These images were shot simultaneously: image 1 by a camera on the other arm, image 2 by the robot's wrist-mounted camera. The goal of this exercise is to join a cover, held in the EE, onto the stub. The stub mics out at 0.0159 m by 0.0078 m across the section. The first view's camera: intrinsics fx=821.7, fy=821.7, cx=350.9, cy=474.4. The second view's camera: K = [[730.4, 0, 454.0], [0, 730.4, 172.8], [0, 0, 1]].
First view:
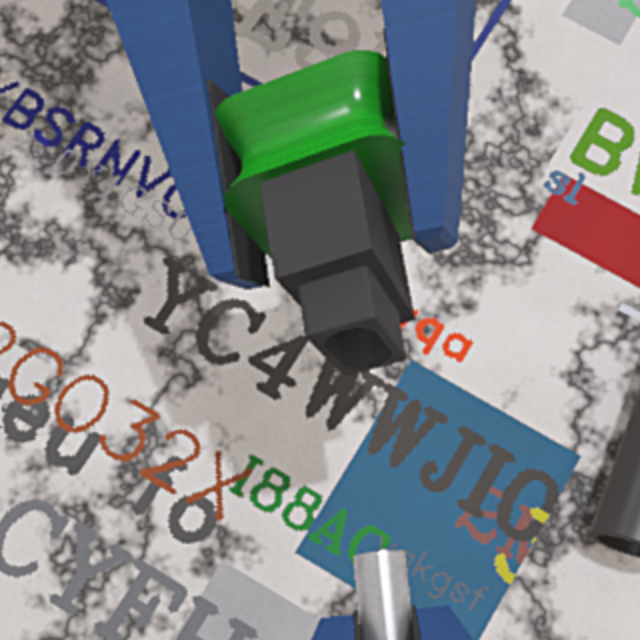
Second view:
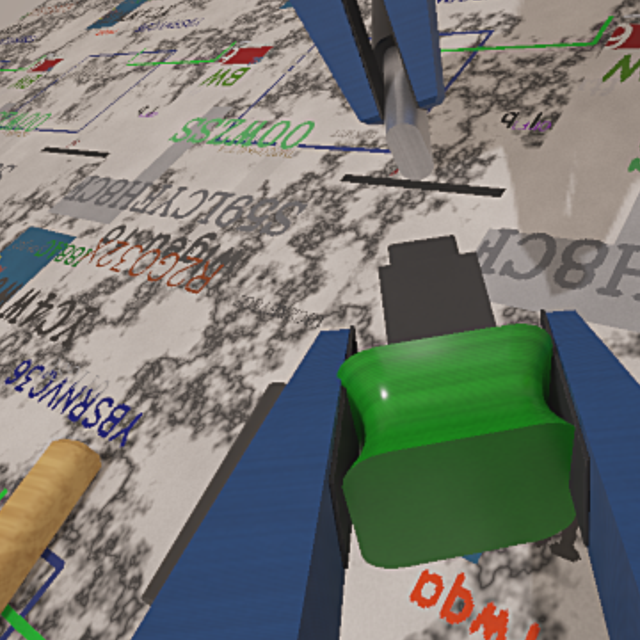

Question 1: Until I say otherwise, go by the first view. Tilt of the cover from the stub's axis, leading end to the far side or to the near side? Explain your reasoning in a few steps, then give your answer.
Leading end at (358, 349)
30 mm back along its center line: (333, 196)
If it were straight, that would be at (342, 188)
The difference has a component of 6.0 px to the far side
At about 3.03 px/mm, that's 6.0 / 3.03 = 2.0 mm
Its back end leans asin(2.0 / 30) = 4° that way, so its leading end points to the near side
Final answer: near side
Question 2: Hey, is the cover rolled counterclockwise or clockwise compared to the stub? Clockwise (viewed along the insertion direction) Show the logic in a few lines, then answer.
Across its leading end, its midline runs from (325, 359) to (393, 340)
Matched to the stub, that would run from (323, 355) to (394, 343)
So it's rolled about 15° clockwise
Final answer: clockwise
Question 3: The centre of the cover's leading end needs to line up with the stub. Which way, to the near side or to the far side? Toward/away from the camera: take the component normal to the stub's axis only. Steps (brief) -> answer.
The first view: leading end at (358, 349), stub at (379, 557)
The second view: leading end at (425, 277), stub at (410, 152)
Let g be the gap along the axis, d the offset away from the first view's camera, and s the offset to the right in the first view
s ≈ 0.0 mm
In the first view it looks 34.9 mm out along the axis: 1.0 g - 0.1 d = 34.9
In the second view it looks 23.2 mm out along the axis: 0.57 g + 0.79 d + 0.23 s = 23.2
Solving: g = 35.3 mm, d = 3.9 mm
Final answer: near side
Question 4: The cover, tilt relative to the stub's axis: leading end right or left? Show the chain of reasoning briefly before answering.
Leading end at (358, 349)
30 mm back along its center line: (333, 196)
If it were straight, that would be at (342, 188)
The difference has a component of 10.7 px left
At about 5.65 px/mm, that's 10.7 / 5.65 = 1.9 mm
Its back end leans asin(1.9 / 30) = 4° that way, so its leading end points right
Final answer: right
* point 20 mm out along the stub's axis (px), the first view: (367, 432)
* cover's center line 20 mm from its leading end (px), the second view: (442, 366)
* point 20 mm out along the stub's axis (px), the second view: (414, 210)
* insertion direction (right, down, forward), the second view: [-0.09, -0.59, 0.80]
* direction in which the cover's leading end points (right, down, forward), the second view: [-0.17, -0.62, 0.76]
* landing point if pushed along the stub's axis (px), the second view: (415, 165)
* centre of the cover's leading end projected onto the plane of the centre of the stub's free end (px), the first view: (379, 559)
